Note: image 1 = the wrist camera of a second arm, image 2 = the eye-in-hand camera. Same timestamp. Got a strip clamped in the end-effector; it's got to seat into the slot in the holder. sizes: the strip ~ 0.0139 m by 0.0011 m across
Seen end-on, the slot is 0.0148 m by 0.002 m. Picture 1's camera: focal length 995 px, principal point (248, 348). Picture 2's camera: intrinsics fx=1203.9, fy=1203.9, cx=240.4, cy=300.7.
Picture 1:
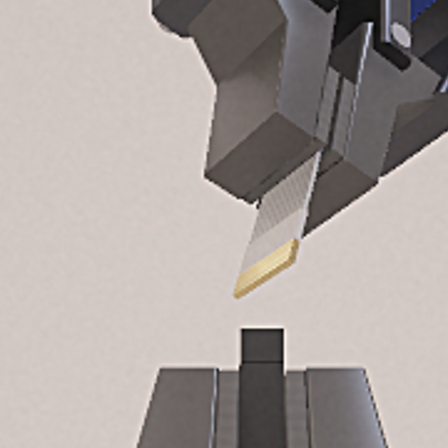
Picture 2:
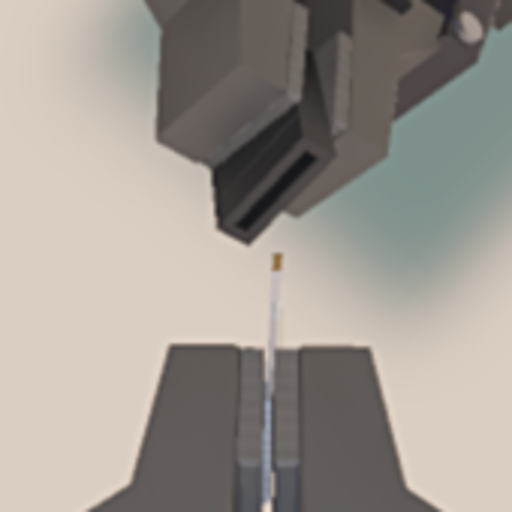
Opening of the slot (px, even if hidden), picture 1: (261, 370)
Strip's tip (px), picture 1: (262, 280)
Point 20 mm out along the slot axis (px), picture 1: (261, 258)
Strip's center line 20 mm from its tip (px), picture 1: (289, 181)
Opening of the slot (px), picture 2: (275, 194)
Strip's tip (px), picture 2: (277, 302)
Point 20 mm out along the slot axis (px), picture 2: (292, 302)
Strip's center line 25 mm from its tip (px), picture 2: (268, 441)
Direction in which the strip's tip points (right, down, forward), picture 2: [0.06, -0.57, 0.82]
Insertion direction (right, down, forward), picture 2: [-0.08, -0.70, 0.71]
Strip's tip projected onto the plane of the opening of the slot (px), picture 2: (263, 205)
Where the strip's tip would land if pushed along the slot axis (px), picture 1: (262, 380)
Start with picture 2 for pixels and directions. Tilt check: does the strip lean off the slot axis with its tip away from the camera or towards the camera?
Away
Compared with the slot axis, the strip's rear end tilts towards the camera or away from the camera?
Towards
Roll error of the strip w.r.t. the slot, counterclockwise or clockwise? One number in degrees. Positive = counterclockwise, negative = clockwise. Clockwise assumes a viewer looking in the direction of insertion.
38
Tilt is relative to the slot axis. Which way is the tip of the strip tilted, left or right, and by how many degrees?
Right, 7 degrees
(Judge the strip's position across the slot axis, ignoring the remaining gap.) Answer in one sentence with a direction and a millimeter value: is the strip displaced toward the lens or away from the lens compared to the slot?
It is displaced 1.6 mm away from the lens.
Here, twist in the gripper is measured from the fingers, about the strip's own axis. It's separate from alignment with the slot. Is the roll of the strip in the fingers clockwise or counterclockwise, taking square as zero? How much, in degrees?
0°
